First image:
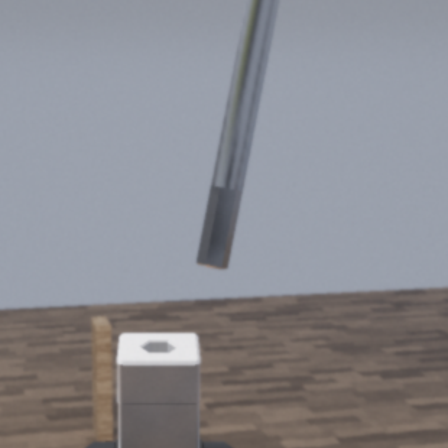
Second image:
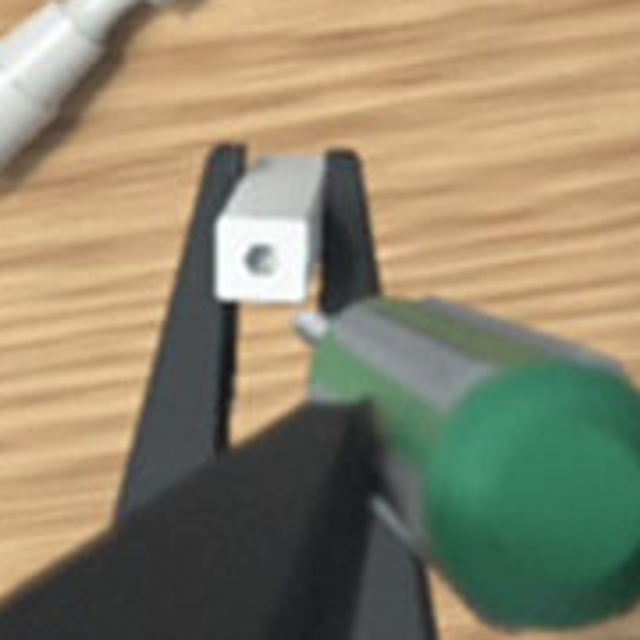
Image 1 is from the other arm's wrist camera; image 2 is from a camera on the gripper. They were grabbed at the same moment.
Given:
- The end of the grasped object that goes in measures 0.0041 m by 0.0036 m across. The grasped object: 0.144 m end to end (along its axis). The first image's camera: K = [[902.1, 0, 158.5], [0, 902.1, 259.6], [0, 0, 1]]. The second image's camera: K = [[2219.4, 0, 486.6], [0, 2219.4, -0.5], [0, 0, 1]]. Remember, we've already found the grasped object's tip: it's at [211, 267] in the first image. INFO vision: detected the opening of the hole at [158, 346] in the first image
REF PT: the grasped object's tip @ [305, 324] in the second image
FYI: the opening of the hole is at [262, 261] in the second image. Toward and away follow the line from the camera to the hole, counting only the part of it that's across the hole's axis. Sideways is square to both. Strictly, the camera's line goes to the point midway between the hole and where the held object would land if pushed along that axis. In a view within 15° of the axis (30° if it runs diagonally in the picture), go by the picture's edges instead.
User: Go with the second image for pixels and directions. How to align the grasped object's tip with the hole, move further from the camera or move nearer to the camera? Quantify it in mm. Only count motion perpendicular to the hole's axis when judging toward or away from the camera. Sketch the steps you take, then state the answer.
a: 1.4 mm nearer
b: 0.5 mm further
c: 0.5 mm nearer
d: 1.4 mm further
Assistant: The second image: leading end at [305, 324], hole at [262, 261]
The first image: leading end at [211, 267], hole at [158, 346]
Let g be the gap along the axis, d the offset away from the second image's camera, and s the offset to the right in the second image
s ≈ 7.5 mm
In the second image it looks 4.7 mm out along the axis: 0.3 g + 0.95 d - 0.04 s = 4.7
In the first image it looks 9.9 mm out along the axis: 0.92 g - 0.37 d - 0.13 s = 9.9
Solving: g = 12.4 mm, d = 1.4 mm
Final answer: a
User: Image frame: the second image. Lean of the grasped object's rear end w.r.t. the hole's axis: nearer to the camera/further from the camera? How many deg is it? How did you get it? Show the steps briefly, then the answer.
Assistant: Leading end at [305, 324]
50 mm back along its center line: [356, 358]
If it were straight, that would be at [251, 486]
The difference has a component of 147.7 px nearer to the camera
At about 10.21 px/mm, that's 147.7 / 10.21 = 14.5 mm
Its rear end leans asin(14.5 / 50) = 17° that way, so its leading end points further from the camera
Final answer: Nearer, 17 degrees
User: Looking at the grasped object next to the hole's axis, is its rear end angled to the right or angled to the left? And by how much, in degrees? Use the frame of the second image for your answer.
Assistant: Right, 6 degrees
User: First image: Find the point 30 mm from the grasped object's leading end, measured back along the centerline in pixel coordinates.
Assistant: [257, 29]
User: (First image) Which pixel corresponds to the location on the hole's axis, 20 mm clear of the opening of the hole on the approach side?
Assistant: [158, 200]
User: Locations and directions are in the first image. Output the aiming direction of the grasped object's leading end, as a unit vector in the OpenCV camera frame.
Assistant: [-0.19, 0.98, 0.05]
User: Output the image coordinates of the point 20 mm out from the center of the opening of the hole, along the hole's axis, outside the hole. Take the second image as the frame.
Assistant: [240, 310]
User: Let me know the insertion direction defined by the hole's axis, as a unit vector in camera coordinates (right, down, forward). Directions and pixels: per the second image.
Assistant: [0.02, -0.16, 0.99]
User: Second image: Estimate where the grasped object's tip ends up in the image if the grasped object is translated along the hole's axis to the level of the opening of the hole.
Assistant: [315, 293]
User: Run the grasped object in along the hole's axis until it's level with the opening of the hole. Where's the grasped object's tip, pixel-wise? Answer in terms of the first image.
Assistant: [209, 357]
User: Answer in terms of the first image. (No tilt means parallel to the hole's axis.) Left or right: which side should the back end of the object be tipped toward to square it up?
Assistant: Left
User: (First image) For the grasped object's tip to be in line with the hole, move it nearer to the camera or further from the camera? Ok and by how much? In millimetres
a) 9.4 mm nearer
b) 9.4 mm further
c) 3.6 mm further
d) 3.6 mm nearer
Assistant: c
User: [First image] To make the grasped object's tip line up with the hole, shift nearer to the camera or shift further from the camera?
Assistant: Further
